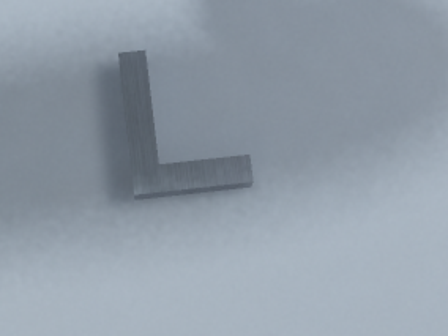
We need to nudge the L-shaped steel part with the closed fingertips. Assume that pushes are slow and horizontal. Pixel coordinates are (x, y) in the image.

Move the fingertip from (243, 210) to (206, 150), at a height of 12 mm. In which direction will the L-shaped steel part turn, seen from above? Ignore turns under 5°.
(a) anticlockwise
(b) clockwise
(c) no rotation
a

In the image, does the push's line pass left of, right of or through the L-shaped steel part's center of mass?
Right of it

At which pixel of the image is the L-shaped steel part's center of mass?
(164, 144)
